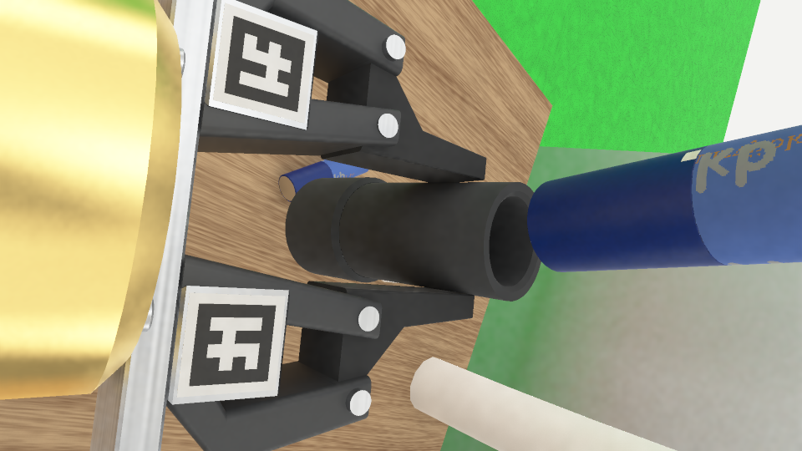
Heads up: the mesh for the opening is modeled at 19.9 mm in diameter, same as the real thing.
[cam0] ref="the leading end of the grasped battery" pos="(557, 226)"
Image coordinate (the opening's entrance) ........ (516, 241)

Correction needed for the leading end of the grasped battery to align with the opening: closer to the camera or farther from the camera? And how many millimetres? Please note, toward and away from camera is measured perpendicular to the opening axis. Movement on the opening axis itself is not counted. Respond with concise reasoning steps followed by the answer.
Leading end at (557, 226), opening at (516, 241)
Gap along the axis ≈ 10.5 mm
Pushed straight in, it lands at (510, 223)
Its miss has a component of 7.2 px closer to the camera
Scale that way ≈ 2.36 px/mm
Offset = 7.2 / 2.36 = 3.1 mm
So: farther, 3.1 mm
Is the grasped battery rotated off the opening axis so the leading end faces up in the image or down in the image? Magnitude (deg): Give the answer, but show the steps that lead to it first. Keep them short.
Leading end at (557, 226)
30 mm back along its center line: (718, 205)
If it were straight, that would be at (734, 235)
The difference has a component of 28.2 px up in the image
At about 6.42 px/mm, that's 28.2 / 6.42 = 4.4 mm
Its tail end leans asin(4.4 / 30) = 8° that way, so its leading end points down in the image
So: down, 8 deg
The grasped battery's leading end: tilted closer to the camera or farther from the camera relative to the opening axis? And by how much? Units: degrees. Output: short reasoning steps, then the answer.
If it were straight, the grasped battery would be seen about 65° from end-on
It's seen about 52° from end-on
Its tail end leans 65 - 52 = 13° closer to the camera, so its leading end points farther from the camera
So: farther, 13 deg
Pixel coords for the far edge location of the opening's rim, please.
(538, 242)
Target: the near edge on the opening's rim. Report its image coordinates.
(492, 240)
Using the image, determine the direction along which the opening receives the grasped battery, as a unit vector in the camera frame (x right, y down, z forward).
[-0.74, -0.05, 0.67]
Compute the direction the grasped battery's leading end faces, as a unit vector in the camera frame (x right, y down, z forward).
[-0.57, 0.11, 0.82]
